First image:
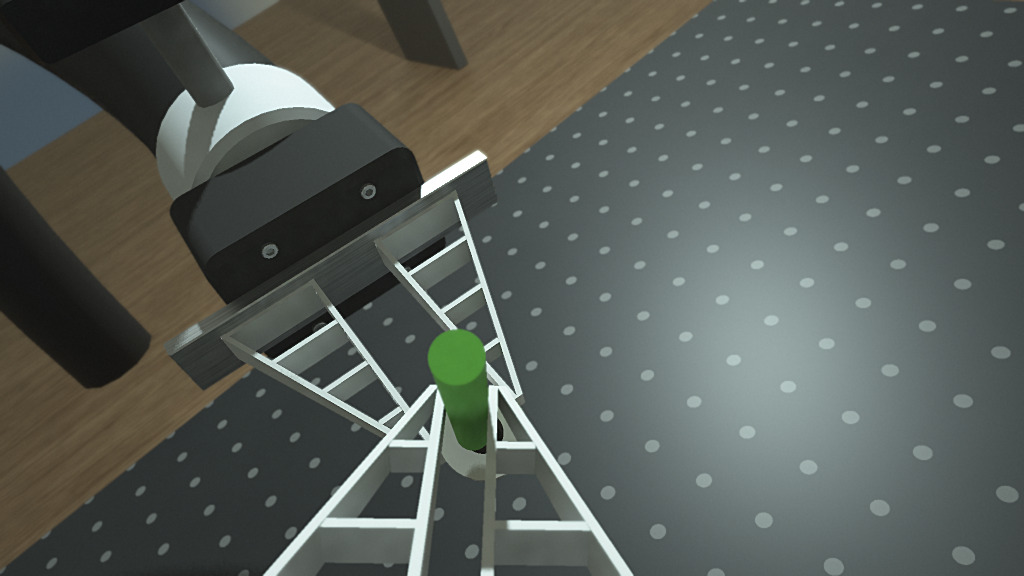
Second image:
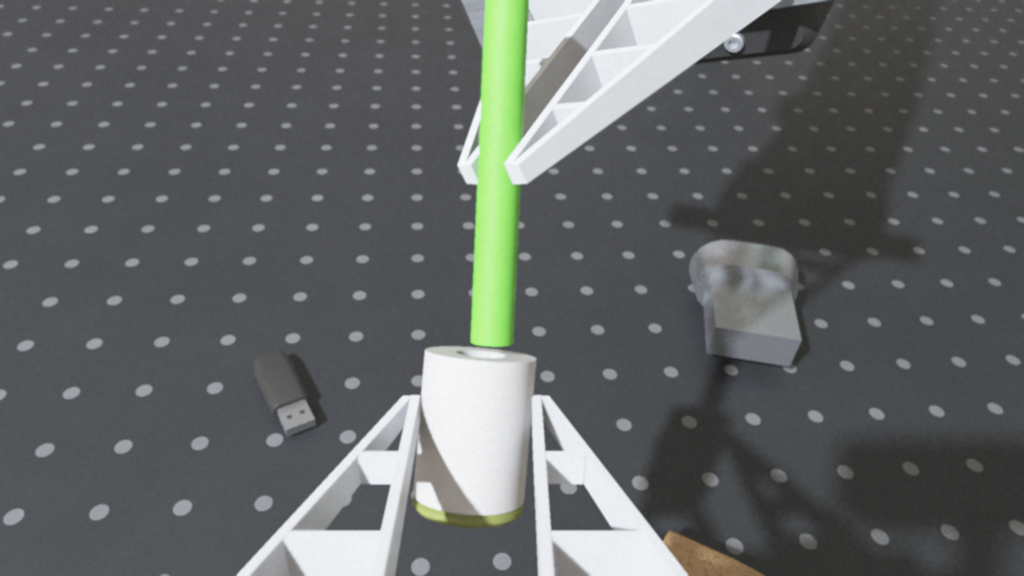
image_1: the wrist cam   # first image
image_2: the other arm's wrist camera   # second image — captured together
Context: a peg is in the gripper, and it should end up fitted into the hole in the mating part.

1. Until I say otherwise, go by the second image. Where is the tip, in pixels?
[492, 342]

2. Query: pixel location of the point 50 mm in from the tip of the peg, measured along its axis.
[503, 80]

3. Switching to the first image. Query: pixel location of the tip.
[473, 432]

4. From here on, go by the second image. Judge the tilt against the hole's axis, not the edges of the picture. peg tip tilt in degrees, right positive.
2

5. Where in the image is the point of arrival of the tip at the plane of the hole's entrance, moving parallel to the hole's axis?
[490, 355]

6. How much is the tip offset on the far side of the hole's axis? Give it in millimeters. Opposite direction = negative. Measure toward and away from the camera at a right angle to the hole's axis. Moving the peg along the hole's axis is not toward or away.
-1.3

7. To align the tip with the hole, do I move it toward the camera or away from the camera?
away

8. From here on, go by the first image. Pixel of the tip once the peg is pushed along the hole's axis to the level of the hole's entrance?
[473, 433]

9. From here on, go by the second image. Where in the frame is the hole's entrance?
[480, 354]

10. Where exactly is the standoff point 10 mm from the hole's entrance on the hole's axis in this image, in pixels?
[485, 303]

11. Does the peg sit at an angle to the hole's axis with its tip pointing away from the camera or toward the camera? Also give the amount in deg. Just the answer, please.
away, 3 degrees

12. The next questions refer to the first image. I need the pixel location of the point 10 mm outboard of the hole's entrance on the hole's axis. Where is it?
[482, 429]

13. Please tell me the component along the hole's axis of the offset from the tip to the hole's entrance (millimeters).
2.5 mm

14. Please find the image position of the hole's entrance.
[483, 432]

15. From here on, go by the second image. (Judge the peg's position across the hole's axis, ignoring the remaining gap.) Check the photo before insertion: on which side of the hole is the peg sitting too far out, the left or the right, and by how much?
The right, 2.0 mm

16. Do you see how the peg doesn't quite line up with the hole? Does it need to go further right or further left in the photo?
It needs to go further left.

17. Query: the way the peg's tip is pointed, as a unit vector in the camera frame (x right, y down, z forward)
[-0.05, 1.00, 0.07]

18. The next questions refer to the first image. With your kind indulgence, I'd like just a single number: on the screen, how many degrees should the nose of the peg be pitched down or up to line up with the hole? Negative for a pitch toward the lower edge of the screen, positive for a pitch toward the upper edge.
+4°

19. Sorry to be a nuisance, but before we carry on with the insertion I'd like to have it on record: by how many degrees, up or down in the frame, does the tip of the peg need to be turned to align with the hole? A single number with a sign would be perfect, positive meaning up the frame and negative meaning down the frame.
+4°

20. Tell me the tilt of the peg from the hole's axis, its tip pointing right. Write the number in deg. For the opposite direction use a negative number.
0
